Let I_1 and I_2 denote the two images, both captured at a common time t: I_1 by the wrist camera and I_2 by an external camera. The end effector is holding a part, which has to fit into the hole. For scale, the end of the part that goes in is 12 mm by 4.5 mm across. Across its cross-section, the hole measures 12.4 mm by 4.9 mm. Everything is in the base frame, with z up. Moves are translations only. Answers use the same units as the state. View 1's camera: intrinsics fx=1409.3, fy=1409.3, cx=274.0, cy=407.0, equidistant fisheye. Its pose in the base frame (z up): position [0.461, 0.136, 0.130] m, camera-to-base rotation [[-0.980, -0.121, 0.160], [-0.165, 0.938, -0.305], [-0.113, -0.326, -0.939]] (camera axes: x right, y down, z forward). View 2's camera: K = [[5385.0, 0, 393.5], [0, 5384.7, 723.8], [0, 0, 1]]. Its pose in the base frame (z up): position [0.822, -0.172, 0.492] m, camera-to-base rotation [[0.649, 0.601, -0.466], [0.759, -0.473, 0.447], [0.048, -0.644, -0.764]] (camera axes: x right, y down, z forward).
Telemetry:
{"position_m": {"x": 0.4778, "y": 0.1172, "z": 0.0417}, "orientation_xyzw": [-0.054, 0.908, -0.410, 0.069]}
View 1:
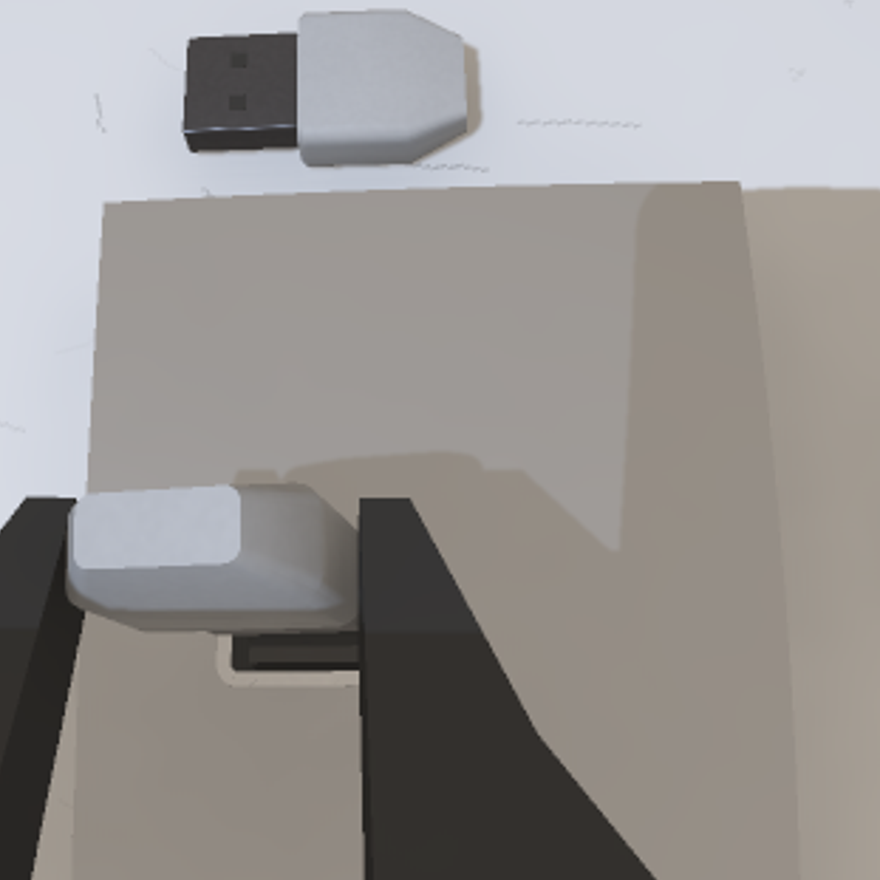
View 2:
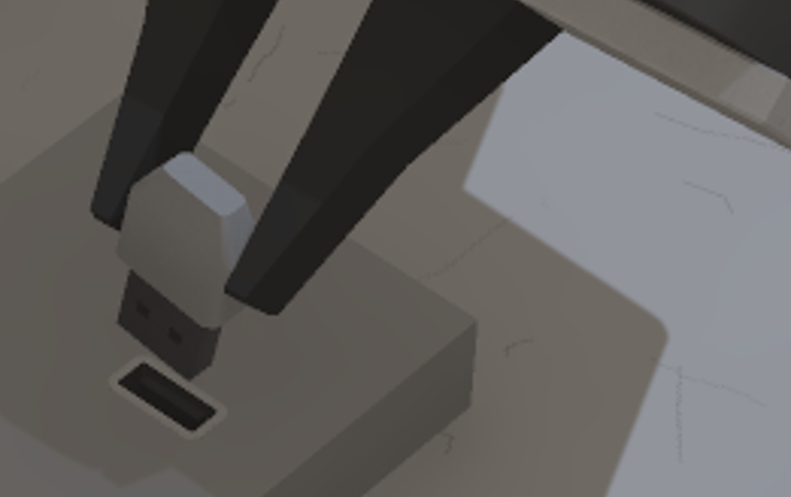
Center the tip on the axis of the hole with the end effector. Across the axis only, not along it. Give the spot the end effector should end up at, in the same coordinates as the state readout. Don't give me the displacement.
{"x": 0.4774, "y": 0.1183, "z": 0.0417}
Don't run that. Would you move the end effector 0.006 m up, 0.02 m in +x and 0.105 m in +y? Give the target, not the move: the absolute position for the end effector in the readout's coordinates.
{"x": 0.4978, "y": 0.2222, "z": 0.0477}
